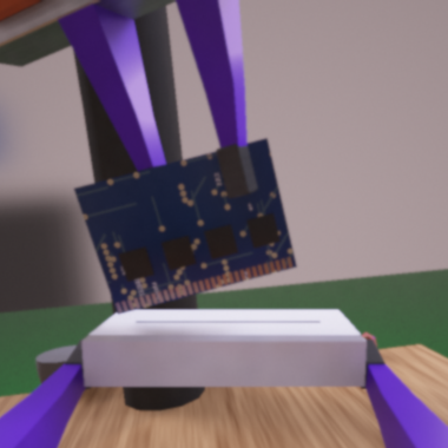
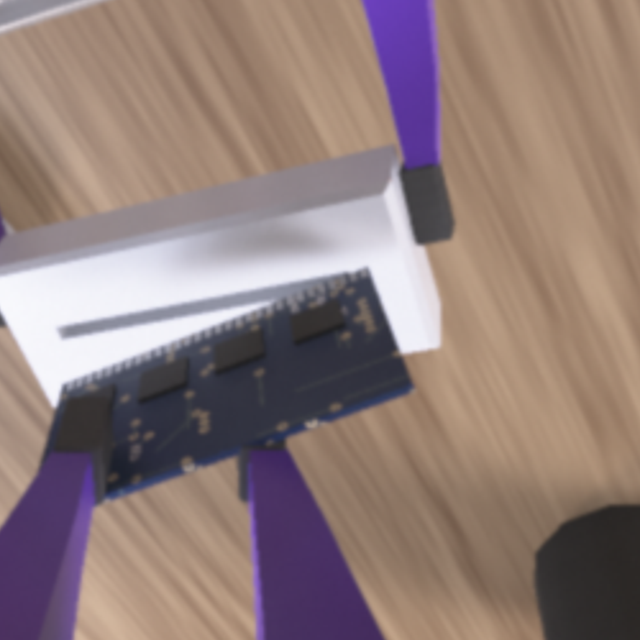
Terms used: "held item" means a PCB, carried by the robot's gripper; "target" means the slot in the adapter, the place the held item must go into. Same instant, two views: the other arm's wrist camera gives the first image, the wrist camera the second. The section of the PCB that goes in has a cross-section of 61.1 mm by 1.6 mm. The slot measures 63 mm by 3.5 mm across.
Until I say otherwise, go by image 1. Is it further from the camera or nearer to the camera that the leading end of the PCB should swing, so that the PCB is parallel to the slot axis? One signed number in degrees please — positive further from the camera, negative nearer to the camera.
-5
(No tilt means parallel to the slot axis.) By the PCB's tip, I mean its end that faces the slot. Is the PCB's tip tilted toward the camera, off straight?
No.
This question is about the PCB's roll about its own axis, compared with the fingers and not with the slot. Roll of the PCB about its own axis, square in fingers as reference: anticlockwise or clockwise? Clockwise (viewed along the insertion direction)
anticlockwise
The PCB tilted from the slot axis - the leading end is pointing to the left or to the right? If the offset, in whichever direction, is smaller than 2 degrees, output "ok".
right
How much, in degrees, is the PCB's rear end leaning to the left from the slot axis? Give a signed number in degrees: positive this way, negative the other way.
15
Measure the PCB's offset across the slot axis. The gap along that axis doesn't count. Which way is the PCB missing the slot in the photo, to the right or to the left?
It's missing it to the left.
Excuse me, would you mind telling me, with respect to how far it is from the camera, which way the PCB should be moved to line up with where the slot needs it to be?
Farther from the camera
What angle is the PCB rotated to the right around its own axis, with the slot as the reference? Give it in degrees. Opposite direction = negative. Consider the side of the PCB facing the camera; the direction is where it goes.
4
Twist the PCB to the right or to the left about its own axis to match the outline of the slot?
left
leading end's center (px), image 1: [207, 290]
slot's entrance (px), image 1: [227, 321]
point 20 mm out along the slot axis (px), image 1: [227, 263]
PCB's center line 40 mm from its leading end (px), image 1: [173, 169]
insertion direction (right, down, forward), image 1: [0.00, 0.99, 0.16]
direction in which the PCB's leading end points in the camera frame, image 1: [0.24, 0.94, 0.26]
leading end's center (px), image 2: [212, 329]
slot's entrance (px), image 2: [196, 307]
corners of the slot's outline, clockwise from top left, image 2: [54, 327], [349, 270], [354, 286], [61, 340]
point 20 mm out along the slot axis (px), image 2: [172, 371]
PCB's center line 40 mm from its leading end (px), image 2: [212, 452]
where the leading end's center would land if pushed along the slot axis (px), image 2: [223, 295]
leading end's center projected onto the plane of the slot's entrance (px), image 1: [208, 323]
